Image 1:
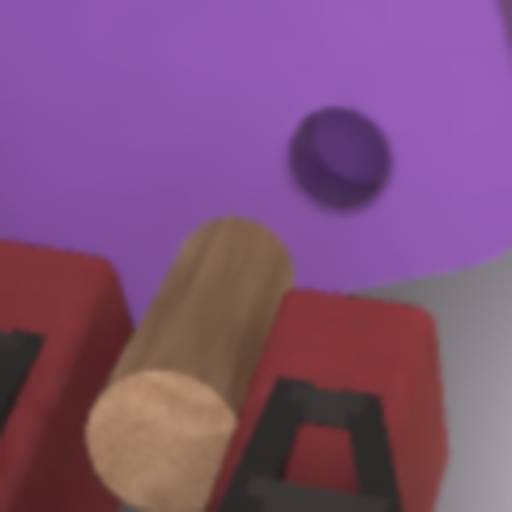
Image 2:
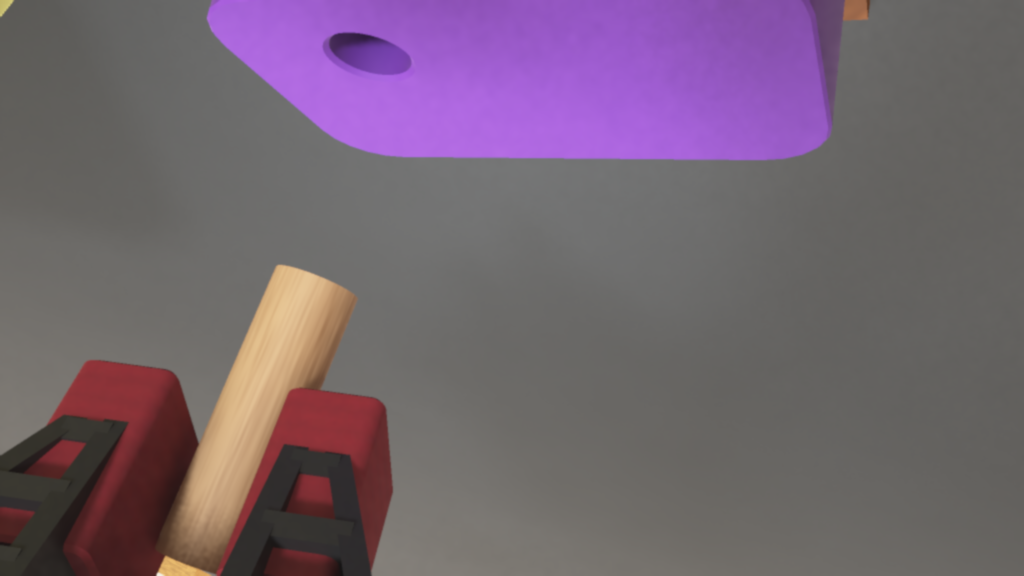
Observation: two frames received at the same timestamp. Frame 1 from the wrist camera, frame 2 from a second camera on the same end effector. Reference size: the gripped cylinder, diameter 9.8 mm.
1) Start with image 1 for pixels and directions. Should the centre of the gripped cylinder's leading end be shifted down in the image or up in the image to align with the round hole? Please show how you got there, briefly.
Tip at [235, 274], round hole at [336, 159]
Gap along the axis ≈ 29.8 mm
Pushed straight in, it lands at [327, 174]
Its miss has a component of 15.4 px down in the image
Scale that way ≈ 9.86 px/mm
Offset = 15.4 / 9.86 = 1.6 mm
So: Up
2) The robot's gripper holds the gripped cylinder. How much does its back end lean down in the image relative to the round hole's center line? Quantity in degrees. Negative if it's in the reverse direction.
0
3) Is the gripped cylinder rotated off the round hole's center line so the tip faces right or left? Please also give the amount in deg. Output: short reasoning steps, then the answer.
Tip at [235, 274]
30 mm back along its center line: [171, 427]
If it were straight, that would be at [96, 428]
The difference has a component of 73.5 px right
At about 14.5 px/mm, that's 73.5 / 14.5 = 5.1 mm
Its back end leans asin(5.1 / 30) = 10° that way, so its tip points left
So: Left, 10°
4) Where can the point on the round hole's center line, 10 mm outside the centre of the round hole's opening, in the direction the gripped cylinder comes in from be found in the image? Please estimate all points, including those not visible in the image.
[310, 188]
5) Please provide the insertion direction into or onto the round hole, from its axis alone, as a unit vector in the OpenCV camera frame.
[0.06, -0.24, 0.97]
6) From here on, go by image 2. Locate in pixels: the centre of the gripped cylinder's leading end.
[317, 283]
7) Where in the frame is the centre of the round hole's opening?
[369, 58]
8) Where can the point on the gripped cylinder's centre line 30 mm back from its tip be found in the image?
[209, 539]
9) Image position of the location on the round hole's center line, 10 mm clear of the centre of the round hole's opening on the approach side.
[351, 131]
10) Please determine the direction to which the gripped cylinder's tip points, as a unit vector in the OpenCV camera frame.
[0.34, -0.91, 0.22]
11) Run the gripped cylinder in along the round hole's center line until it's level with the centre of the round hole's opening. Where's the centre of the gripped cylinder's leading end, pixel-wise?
[374, 52]
